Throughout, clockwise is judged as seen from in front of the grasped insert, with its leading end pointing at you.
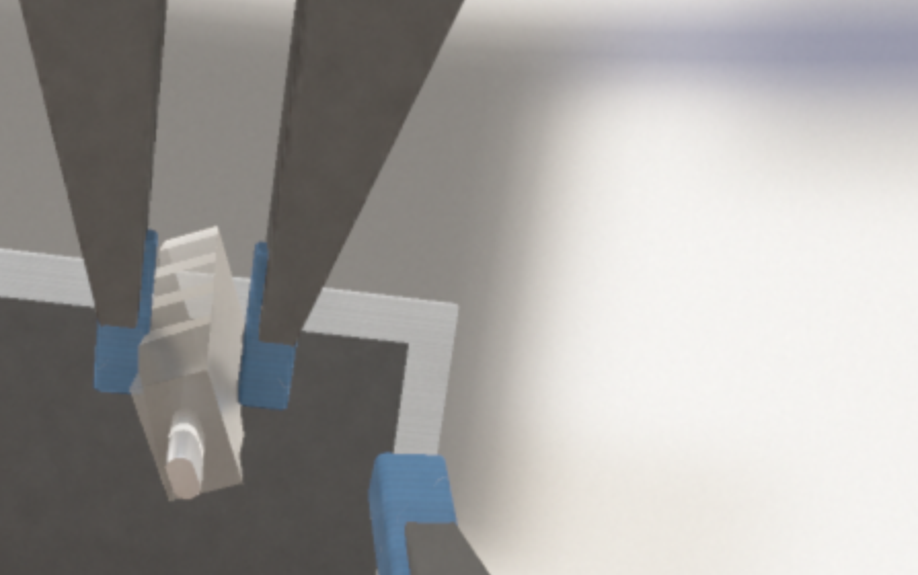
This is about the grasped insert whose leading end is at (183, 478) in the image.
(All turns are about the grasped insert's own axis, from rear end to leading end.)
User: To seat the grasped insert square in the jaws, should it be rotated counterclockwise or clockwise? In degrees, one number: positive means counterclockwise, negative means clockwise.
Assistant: -22
